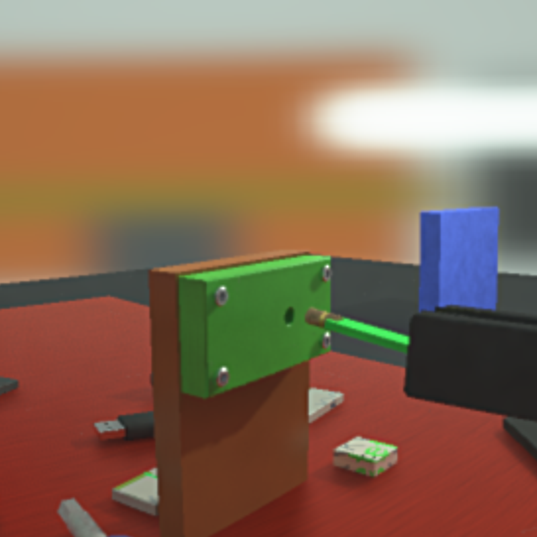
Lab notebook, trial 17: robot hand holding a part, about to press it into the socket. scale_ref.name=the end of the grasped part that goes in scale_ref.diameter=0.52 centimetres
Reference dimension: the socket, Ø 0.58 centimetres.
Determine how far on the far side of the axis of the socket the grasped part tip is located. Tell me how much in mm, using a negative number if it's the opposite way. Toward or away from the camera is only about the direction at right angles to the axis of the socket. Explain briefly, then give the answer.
Leading end at (309, 315), socket at (289, 316)
Gap along the axis ≈ 11.0 mm
Pushed straight in, it lands at (281, 311)
Its miss has a component of 8.8 px to the near side
Scale that way ≈ 1.74 px/mm
Offset = 8.8 / 1.74 = 5.1 mm
Final answer: -5.1
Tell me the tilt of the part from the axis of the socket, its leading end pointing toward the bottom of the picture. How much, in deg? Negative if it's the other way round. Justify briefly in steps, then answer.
Leading end at (309, 315)
30 mm back along its center line: (392, 340)
If it were straight, that would be at (393, 326)
The difference has a component of 14.2 px toward the bottom of the picture
At about 3.38 px/mm, that's 14.2 / 3.38 = 4.2 mm
Its rear end leans asin(4.2 / 30) = 8° that way, so its leading end points toward the top of the picture
Final answer: -8
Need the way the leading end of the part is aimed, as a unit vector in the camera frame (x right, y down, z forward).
[-0.75, -0.17, 0.64]
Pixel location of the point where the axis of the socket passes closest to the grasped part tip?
(317, 320)
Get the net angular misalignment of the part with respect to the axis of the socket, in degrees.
8
